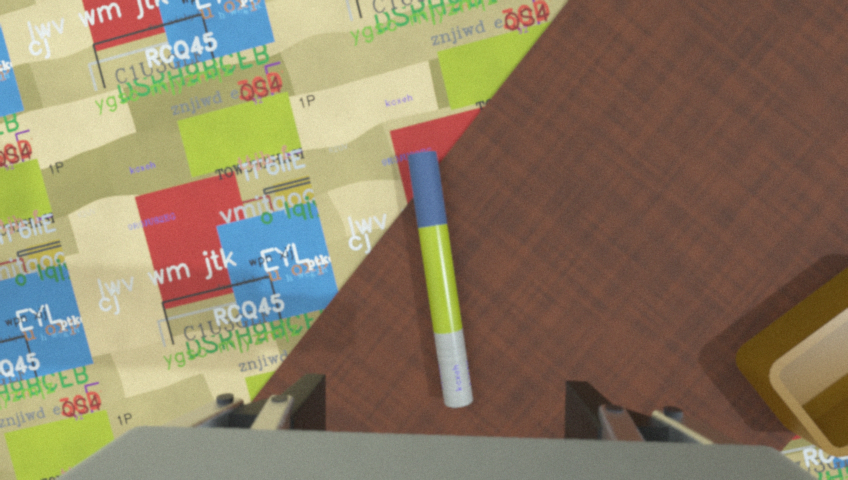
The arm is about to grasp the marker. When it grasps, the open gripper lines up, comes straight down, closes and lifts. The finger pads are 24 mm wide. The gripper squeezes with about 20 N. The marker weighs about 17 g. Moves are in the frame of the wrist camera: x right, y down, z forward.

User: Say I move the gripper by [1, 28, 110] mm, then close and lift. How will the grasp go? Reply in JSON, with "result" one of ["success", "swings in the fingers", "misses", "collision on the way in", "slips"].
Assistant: {"result": "success"}

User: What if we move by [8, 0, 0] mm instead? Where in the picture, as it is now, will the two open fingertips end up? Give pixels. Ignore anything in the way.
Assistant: [350, 409] and [589, 416]

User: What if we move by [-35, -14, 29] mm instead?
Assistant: [253, 347] and [453, 352]

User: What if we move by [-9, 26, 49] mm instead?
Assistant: [328, 429] and [509, 434]

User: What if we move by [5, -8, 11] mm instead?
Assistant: [345, 376] and [569, 382]

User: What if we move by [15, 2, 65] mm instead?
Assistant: [386, 363] and [554, 367]

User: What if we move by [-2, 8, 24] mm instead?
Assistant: [332, 406] and [539, 412]

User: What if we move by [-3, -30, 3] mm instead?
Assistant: [320, 316] and [553, 321]

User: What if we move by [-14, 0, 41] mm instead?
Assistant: [312, 374] and [501, 379]
